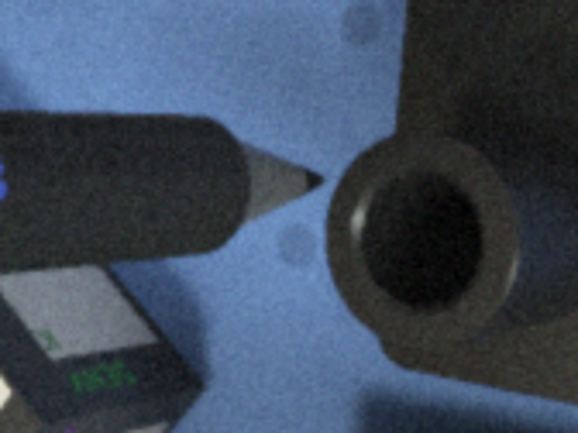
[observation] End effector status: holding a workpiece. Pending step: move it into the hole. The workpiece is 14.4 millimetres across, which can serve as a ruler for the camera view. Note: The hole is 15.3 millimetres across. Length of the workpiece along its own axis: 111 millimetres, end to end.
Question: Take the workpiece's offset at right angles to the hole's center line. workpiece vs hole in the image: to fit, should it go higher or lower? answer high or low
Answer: low

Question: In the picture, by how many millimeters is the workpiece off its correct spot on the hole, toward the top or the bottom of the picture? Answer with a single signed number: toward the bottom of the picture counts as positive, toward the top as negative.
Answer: -7.4 mm

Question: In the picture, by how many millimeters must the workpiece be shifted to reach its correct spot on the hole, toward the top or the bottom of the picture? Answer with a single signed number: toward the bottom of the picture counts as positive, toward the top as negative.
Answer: +7.4 mm

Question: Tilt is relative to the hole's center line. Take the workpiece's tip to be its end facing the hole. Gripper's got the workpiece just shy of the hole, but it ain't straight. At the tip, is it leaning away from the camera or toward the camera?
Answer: Toward

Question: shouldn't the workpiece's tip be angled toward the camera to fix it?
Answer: no

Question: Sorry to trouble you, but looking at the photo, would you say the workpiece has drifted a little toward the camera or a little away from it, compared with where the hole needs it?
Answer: away

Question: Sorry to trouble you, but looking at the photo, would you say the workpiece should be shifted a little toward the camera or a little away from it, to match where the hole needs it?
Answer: toward

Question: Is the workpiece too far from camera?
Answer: Yes
